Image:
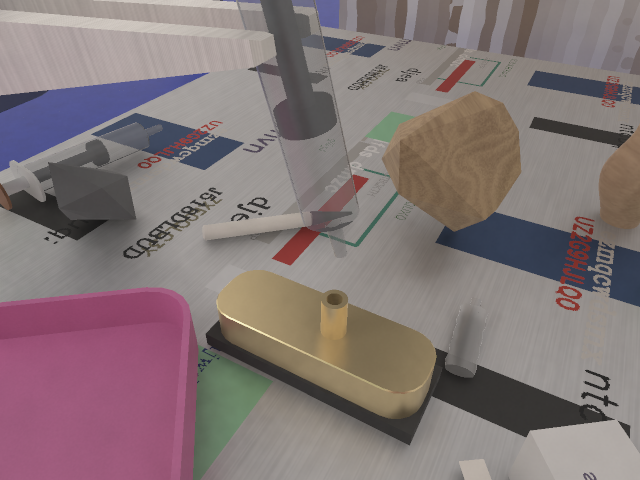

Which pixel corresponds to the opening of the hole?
[334, 299]
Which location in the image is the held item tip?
[340, 253]
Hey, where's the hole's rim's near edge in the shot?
[334, 305]
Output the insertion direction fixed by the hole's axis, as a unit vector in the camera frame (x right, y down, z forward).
[0.00, 0.79, 0.62]
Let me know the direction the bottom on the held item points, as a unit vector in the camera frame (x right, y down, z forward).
[0.22, 0.78, 0.59]
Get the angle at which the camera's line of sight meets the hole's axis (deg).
45°
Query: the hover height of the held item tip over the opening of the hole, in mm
19 mm
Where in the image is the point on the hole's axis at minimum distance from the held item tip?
[336, 256]
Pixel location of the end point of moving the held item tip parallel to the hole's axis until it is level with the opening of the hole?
[339, 296]
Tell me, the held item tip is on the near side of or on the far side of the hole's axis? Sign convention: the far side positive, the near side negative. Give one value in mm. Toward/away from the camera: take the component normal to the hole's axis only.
1
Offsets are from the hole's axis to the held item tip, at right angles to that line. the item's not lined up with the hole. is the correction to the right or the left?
to the left
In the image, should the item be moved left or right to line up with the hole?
Left
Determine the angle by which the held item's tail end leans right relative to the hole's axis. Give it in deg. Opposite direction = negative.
-13
